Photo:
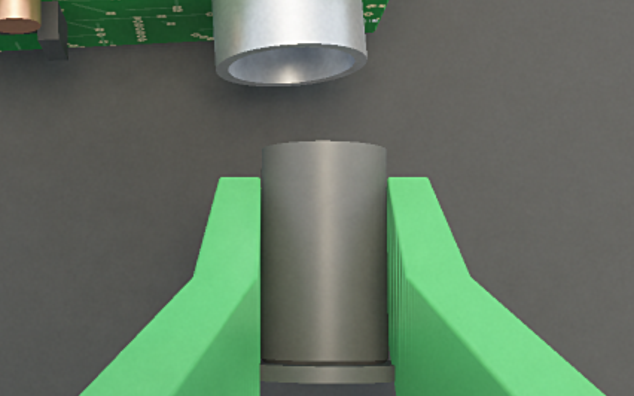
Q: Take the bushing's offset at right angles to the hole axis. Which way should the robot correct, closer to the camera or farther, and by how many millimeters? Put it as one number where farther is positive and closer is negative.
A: +4.1 mm

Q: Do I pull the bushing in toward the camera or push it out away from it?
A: Push it out away from the camera, 4.1 mm.

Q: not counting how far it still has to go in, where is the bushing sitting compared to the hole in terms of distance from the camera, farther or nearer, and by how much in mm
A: nearer, 4.1 mm

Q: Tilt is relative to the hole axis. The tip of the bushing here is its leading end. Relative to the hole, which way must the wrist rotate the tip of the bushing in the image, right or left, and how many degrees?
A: Left, 4.4 degrees

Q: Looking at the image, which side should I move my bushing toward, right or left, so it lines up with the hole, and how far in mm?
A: Left, 3.6 mm

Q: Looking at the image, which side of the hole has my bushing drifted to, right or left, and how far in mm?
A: Right, 3.6 mm

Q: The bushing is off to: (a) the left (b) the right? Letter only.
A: b

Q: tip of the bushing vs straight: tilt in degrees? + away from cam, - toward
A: -3.3°

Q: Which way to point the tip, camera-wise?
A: Away from the camera.

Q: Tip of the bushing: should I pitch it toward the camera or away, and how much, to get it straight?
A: Away, 3.3°
